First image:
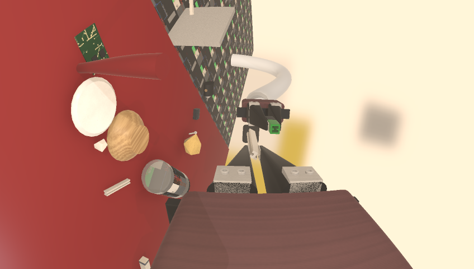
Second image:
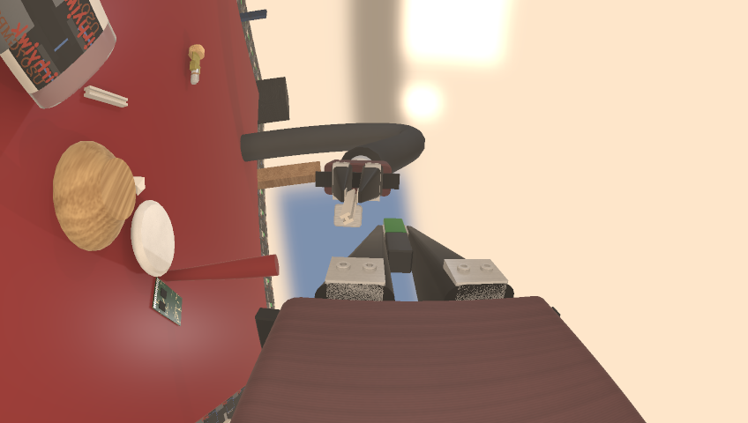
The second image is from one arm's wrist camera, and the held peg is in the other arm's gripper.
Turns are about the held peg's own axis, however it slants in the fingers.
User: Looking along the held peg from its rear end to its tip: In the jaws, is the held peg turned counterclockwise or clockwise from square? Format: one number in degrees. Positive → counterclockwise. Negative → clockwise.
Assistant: -28

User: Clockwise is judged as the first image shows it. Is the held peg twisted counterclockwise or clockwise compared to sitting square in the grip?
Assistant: clockwise

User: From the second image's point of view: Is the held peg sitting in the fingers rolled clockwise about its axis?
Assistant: no

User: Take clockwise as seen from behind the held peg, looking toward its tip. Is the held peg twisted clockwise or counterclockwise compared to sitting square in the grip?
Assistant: clockwise
